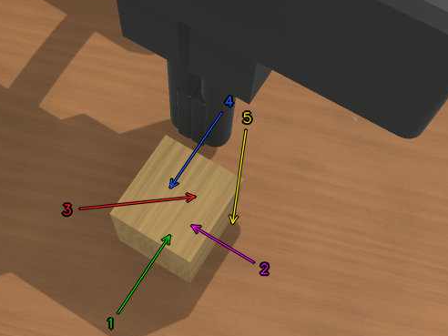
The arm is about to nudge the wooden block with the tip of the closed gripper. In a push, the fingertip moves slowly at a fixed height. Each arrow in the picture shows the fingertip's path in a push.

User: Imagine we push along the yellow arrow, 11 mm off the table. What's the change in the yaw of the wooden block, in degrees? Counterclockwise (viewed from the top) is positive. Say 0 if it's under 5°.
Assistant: -35
